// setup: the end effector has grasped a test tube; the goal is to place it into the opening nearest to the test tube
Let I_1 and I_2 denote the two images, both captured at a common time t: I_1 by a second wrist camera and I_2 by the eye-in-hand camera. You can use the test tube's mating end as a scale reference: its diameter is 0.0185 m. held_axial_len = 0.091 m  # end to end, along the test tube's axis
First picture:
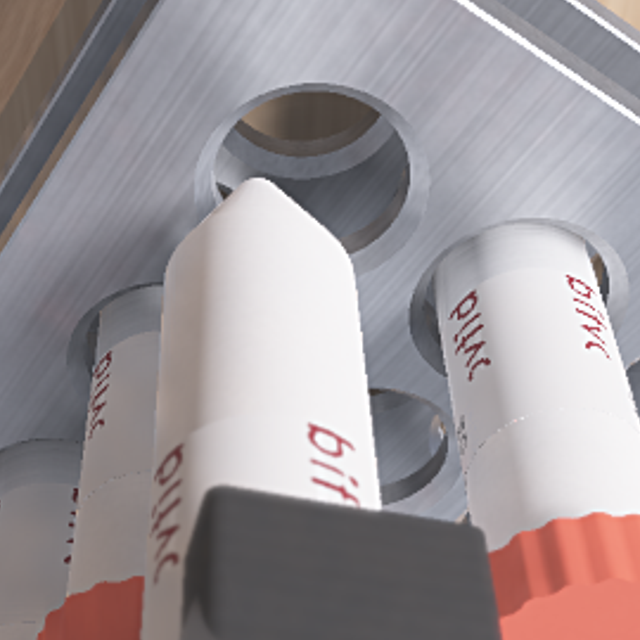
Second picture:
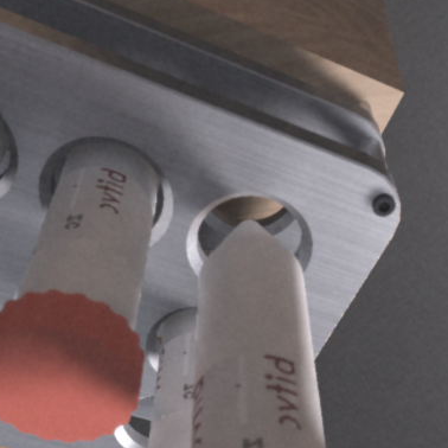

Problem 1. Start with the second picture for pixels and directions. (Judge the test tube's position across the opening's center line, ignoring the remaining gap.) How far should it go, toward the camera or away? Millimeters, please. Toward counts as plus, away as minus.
-6.0 mm

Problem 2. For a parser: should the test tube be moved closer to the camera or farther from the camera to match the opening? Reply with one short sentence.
It should be moved farther from the camera.

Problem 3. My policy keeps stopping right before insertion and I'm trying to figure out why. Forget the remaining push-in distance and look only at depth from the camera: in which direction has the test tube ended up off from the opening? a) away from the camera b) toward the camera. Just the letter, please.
b
